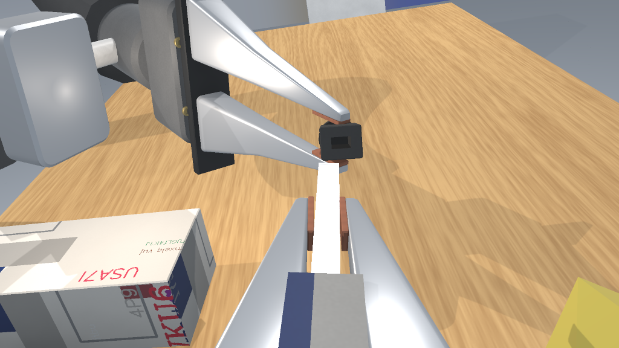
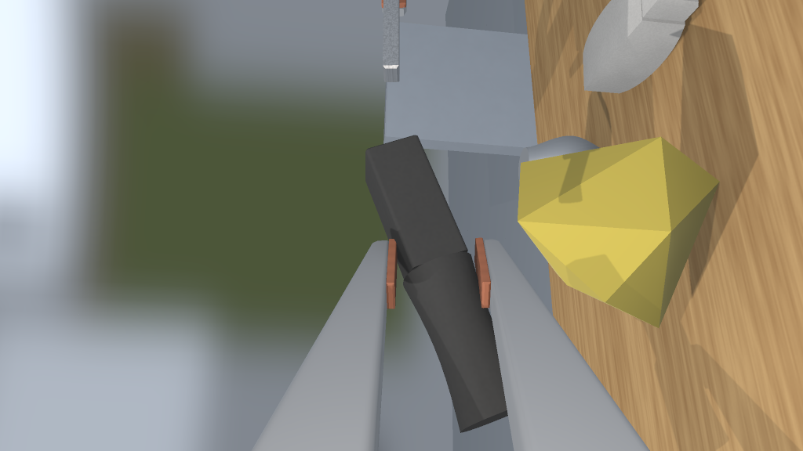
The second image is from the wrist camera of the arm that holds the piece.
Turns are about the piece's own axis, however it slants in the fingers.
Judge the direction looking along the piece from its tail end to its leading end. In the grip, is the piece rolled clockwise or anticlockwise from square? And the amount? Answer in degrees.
5° clockwise

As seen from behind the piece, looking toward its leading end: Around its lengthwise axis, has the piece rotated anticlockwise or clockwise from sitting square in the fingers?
clockwise
